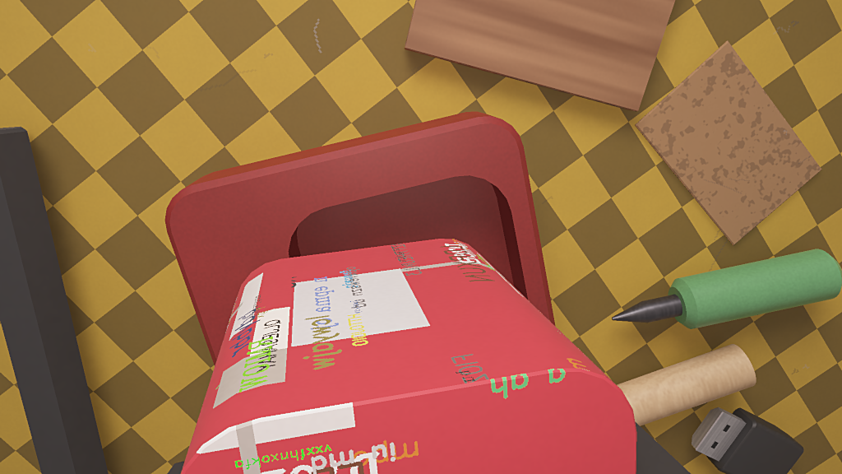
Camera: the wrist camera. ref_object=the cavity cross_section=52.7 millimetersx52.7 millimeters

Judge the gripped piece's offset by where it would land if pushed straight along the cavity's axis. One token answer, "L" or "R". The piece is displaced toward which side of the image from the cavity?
L
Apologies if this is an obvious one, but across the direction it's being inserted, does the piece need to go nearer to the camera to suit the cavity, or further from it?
nearer
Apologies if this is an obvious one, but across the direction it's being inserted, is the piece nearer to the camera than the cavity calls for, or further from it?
further
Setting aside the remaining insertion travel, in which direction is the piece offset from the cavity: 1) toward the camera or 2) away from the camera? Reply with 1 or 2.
2
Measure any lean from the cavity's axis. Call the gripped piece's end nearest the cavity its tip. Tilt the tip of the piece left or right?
Right
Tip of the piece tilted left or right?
Left
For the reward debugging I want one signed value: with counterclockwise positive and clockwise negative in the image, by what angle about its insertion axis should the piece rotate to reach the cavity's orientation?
8°
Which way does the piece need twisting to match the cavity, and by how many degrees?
Counterclockwise, 8°
